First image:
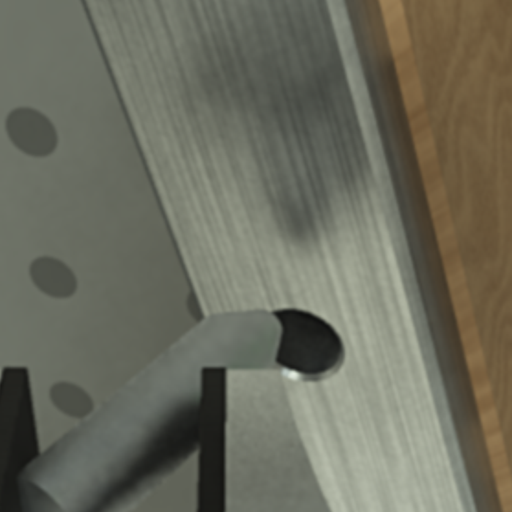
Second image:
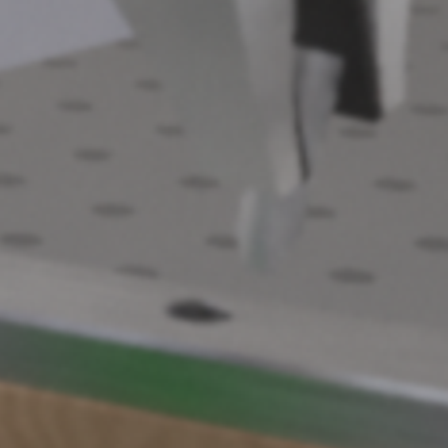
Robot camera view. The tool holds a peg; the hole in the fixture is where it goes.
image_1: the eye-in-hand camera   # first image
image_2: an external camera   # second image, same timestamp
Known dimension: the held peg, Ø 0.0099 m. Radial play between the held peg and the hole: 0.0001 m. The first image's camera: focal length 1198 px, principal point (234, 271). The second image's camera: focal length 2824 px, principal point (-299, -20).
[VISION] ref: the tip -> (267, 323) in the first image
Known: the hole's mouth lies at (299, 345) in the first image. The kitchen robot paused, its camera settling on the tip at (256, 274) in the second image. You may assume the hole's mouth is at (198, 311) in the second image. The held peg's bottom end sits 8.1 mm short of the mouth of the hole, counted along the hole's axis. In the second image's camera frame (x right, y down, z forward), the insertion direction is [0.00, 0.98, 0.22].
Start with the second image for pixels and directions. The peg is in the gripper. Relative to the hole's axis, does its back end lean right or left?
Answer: Right
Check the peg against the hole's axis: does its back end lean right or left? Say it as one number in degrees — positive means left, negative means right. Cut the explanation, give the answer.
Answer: -11
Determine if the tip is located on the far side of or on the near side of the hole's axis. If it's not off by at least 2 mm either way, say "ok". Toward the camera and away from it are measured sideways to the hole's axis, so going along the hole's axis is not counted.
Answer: Near side
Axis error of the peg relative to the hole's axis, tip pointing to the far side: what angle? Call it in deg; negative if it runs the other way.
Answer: -15
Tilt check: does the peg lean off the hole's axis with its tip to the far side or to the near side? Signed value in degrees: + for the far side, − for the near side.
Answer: -15
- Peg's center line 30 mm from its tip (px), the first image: (81, 486)
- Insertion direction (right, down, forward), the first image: [0.31, -0.58, 0.75]
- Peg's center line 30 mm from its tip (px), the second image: (304, 85)
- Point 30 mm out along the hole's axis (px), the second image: (206, 126)
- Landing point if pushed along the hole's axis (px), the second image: (254, 324)
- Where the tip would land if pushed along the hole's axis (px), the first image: (288, 280)
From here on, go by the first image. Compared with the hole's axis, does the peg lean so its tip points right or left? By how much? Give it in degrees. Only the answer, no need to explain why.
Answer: Right, 18 degrees
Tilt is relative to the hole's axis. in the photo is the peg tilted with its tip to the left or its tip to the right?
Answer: right
